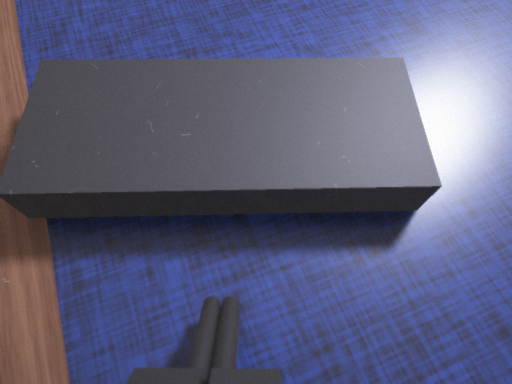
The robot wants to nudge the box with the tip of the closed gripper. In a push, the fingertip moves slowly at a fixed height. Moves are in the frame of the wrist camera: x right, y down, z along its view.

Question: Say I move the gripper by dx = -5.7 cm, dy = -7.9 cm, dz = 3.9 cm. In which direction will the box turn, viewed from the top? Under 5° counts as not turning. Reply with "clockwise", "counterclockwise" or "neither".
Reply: clockwise
